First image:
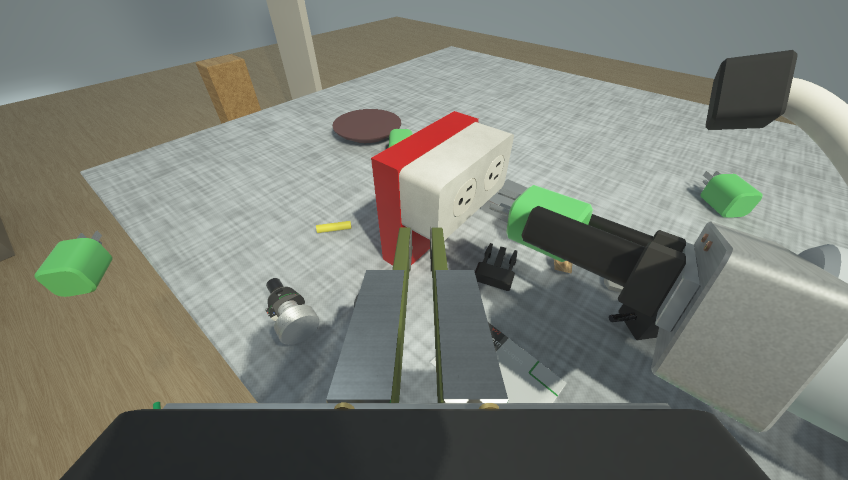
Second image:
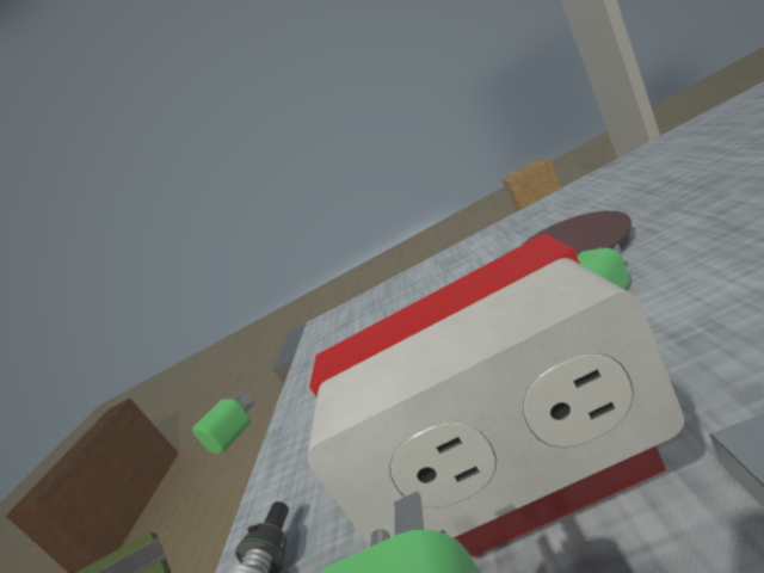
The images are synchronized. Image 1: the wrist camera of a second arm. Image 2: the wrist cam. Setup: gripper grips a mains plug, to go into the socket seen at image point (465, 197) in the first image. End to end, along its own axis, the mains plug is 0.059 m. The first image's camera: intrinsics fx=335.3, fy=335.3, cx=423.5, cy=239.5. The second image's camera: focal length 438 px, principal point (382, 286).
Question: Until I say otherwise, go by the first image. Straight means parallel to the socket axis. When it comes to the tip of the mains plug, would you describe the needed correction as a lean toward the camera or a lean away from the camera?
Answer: Toward
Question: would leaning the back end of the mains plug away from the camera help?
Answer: yes
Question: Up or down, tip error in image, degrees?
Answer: Down 2°
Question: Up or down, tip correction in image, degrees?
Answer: Up 2°
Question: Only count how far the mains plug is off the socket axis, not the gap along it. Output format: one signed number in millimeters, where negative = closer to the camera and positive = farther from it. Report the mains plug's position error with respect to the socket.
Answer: -17.1
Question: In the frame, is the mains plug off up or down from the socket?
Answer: up
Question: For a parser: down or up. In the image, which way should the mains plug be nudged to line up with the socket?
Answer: down
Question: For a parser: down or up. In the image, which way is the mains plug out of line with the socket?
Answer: up
